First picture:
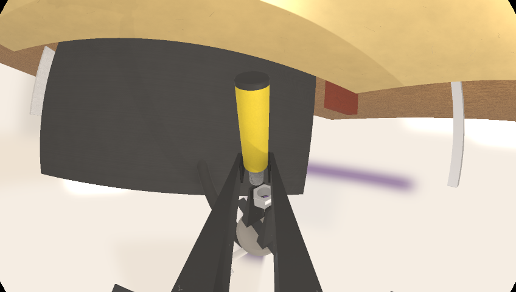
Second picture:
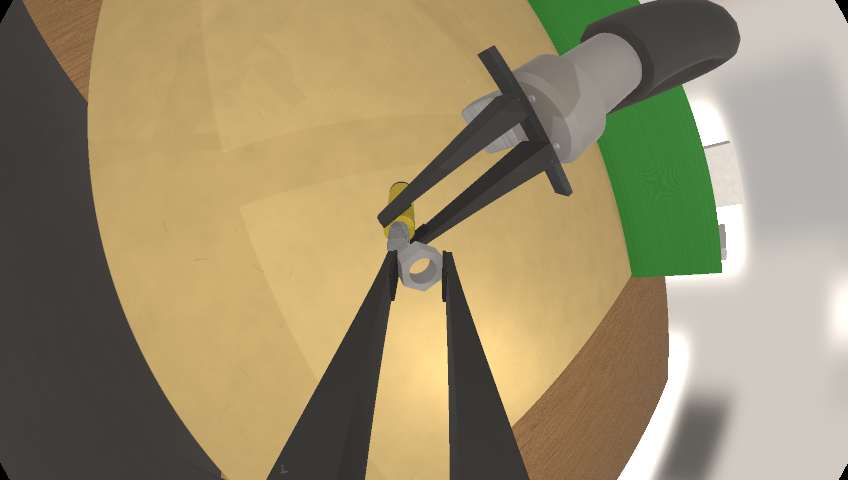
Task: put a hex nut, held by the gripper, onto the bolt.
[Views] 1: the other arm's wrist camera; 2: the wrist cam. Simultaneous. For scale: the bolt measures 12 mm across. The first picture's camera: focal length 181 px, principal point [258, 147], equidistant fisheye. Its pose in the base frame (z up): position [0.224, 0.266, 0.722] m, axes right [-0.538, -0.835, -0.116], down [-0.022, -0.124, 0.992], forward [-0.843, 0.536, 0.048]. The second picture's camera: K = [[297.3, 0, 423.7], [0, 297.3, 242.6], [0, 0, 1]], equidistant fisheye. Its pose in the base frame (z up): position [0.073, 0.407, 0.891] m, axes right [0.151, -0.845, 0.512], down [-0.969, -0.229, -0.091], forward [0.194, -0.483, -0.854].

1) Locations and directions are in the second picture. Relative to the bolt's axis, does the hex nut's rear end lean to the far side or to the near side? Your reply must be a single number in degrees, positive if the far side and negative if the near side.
-5
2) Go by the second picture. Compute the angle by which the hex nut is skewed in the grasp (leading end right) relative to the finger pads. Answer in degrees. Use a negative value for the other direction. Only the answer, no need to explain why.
-19
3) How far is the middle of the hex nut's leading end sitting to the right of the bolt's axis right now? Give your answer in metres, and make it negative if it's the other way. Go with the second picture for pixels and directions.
+0.0090
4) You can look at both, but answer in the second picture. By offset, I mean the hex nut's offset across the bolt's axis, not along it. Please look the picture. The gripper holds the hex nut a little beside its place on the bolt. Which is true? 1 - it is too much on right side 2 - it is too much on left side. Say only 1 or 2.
1
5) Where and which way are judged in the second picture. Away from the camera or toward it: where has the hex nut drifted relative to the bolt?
Away from it
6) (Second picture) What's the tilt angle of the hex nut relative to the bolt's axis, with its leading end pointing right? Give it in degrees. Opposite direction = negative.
-15
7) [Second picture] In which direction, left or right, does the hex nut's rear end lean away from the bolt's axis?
Right
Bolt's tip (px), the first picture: [256, 180]
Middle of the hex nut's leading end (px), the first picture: [264, 192]
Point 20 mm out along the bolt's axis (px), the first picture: [257, 192]
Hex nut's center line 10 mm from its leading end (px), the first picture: [265, 200]
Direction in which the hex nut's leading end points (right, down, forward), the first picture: [-0.09, -0.86, -0.50]
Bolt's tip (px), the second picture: [398, 248]
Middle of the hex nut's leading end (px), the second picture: [416, 261]
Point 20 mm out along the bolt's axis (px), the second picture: [397, 270]
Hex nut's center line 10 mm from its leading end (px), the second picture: [423, 271]
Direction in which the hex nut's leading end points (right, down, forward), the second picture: [-0.30, -0.38, 0.88]
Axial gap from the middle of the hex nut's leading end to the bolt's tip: 0.0097 m
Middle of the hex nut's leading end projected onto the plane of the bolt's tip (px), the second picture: [416, 251]
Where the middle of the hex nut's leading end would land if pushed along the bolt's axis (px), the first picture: [264, 186]
